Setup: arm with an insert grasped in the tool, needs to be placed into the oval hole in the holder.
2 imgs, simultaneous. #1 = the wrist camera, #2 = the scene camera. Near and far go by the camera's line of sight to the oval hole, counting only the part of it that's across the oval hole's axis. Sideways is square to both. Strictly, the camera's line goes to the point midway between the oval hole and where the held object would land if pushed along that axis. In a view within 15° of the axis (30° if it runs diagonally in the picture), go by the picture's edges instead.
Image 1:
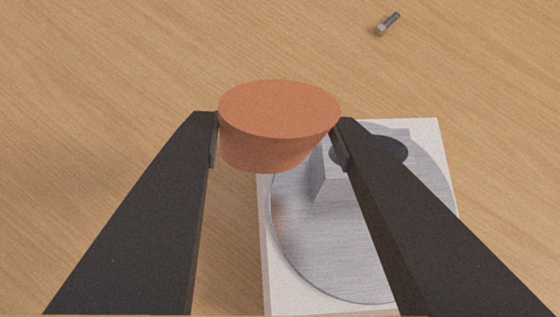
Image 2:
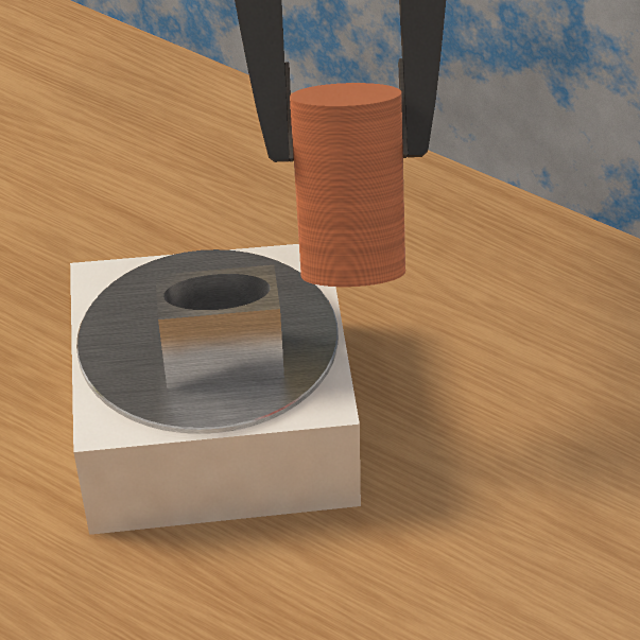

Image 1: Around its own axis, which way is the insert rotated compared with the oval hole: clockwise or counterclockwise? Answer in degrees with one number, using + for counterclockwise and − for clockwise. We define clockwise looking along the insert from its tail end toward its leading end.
-4
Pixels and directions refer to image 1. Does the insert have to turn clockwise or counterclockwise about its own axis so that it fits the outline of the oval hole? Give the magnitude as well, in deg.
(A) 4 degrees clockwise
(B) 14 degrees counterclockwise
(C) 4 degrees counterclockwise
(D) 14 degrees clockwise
C
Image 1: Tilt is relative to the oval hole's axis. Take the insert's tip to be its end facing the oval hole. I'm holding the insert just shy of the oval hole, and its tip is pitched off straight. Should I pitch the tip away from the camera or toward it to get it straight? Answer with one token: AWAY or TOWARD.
TOWARD
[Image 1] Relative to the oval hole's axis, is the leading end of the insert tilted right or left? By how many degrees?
5 degrees left
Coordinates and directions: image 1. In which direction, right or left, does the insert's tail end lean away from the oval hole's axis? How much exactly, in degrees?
5 degrees right
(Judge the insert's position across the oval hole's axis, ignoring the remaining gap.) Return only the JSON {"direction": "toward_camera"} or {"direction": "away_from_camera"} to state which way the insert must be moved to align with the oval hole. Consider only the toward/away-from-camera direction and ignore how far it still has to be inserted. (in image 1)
{"direction": "away_from_camera"}
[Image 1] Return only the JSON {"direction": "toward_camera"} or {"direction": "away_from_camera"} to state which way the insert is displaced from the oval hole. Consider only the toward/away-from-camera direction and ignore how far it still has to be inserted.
{"direction": "toward_camera"}
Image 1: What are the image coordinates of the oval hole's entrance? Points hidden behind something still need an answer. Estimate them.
[368, 152]
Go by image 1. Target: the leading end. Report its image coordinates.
[262, 153]
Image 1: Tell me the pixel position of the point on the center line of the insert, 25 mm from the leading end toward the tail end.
[268, 139]
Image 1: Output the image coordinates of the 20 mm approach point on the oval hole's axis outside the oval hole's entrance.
[382, 131]
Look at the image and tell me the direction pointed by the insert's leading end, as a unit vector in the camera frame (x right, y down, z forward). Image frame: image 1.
[-0.10, 0.19, 0.98]
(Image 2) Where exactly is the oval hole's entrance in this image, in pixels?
[217, 291]
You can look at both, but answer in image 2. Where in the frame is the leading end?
[353, 273]
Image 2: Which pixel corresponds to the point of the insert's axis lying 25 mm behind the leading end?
[350, 206]
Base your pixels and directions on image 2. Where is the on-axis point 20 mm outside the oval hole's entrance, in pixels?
[212, 245]
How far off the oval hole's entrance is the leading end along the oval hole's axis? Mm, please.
2.8 mm
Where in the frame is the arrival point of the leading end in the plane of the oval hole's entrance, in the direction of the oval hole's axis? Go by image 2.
[353, 280]
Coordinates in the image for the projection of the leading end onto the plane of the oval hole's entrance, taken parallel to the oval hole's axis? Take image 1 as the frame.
[262, 155]
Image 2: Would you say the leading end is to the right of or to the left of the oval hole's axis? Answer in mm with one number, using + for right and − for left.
44.8
